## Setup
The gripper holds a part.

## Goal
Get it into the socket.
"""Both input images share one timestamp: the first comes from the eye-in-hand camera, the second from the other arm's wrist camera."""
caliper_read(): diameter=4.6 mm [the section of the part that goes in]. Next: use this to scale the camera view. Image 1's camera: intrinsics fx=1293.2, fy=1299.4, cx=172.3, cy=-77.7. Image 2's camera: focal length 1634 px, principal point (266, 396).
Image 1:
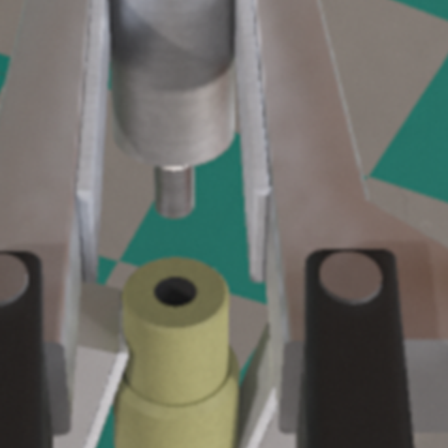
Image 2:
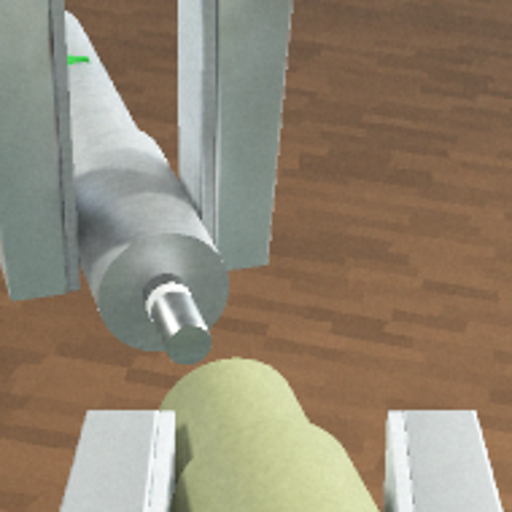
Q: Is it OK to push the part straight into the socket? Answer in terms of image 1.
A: Yes. It's lined up and straight, so slide it straight in.
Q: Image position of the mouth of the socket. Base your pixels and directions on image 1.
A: (175, 291)
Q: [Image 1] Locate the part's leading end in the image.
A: (174, 206)
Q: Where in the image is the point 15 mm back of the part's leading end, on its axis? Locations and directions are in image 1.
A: (173, 96)
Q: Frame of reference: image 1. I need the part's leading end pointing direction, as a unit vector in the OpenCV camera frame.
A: [0.01, 0.90, 0.44]
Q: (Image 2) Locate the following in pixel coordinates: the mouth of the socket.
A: (224, 417)
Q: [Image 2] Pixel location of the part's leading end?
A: (189, 345)
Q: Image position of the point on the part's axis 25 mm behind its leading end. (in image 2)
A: (133, 230)
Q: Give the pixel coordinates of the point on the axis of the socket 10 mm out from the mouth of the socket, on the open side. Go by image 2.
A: (197, 360)
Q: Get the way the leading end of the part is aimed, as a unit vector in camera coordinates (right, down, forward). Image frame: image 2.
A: [0.28, 0.53, -0.80]
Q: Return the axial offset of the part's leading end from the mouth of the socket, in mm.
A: 12.8 mm
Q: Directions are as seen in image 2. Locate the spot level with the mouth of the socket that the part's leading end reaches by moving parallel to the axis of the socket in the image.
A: (223, 417)
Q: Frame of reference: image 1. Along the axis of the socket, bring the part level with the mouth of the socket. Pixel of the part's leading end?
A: (174, 291)
